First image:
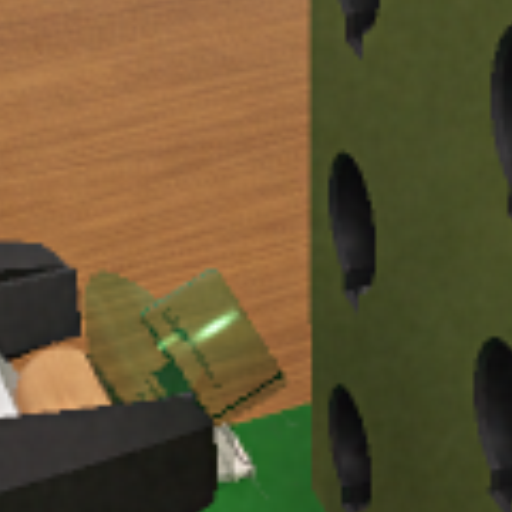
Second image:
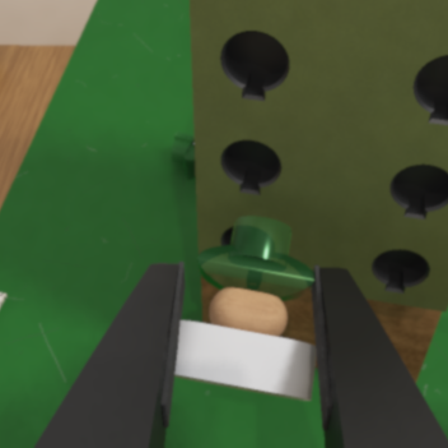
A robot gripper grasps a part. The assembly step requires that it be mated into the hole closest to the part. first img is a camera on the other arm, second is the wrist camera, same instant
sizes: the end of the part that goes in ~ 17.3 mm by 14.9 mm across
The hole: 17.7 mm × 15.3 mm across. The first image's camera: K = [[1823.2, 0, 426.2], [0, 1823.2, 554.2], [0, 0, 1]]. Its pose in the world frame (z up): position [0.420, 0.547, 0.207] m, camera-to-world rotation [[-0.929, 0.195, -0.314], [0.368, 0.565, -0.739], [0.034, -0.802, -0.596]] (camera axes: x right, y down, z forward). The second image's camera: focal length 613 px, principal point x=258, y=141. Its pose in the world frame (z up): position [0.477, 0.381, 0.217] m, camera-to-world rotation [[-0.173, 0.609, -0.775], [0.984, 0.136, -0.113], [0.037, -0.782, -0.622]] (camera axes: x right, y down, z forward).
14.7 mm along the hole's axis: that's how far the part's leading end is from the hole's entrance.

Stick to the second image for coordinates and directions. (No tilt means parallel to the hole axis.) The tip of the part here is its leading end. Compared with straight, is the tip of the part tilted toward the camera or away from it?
The tip is tilted 27° toward the camera.
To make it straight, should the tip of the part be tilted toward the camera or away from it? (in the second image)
The tip should be tilted 27° away from the camera.
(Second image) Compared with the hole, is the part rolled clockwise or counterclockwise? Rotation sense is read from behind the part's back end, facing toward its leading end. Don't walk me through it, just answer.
Clockwise
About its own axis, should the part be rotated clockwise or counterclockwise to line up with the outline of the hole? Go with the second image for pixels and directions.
Counterclockwise
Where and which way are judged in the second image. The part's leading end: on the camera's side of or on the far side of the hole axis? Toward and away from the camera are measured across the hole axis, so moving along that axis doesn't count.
Far side
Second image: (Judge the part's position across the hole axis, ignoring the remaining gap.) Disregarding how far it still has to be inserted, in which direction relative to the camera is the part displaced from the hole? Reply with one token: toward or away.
away
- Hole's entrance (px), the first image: x=351, y=223
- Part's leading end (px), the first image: x=250, y=320
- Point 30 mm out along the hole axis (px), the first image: x=103, y=259
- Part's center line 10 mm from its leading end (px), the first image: x=177, y=366
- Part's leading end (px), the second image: x=263, y=225
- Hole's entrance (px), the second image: x=250, y=164
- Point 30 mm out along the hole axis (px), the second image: x=227, y=246
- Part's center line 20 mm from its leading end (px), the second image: x=250, y=303
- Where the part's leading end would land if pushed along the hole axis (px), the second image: x=272, y=187
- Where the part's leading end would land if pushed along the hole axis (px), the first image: x=369, y=301
